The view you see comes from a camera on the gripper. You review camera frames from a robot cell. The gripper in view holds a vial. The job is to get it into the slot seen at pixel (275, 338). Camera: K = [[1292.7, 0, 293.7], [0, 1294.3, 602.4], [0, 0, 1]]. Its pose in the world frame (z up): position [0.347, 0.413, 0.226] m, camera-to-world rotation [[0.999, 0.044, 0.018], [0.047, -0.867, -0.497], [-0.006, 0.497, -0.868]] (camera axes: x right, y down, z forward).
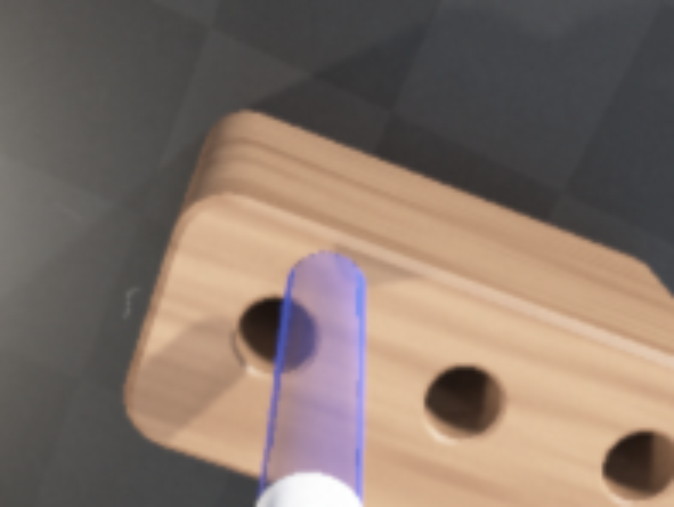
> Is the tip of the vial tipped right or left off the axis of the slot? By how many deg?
2.5° right
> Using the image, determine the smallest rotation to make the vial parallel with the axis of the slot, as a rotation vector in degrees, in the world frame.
[-9, 2, 0]
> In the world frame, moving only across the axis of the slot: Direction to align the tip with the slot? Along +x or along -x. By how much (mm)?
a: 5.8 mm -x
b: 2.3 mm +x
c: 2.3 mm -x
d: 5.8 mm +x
a
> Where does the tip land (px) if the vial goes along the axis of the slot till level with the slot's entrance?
[324, 266]
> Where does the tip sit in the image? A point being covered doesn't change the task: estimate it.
[325, 287]
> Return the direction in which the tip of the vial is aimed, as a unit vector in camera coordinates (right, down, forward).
[0.05, -0.62, 0.78]
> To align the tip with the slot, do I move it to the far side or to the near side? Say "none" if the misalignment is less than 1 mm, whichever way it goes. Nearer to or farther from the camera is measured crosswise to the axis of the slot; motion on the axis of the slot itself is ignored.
Far side
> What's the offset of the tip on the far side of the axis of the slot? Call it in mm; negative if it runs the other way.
-9.4
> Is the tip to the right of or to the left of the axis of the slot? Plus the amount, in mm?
6.2 mm right
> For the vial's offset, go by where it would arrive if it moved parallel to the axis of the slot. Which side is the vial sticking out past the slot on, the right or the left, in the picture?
right
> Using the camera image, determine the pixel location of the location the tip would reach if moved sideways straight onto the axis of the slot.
[274, 361]
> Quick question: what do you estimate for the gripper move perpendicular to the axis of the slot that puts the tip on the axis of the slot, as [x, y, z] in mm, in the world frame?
[-5.8, -9.7, 0.0]
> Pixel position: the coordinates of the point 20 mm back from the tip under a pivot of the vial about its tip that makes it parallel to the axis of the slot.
[328, 340]
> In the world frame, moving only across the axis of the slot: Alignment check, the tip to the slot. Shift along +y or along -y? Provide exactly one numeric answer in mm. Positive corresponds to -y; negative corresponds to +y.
9.7
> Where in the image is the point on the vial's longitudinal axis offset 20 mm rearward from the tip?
[320, 366]
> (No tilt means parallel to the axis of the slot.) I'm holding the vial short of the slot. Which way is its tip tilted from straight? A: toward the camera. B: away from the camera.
A
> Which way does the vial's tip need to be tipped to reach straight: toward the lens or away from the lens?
Away from the lens, by 8.6°.
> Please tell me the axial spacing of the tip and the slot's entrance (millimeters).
9.2
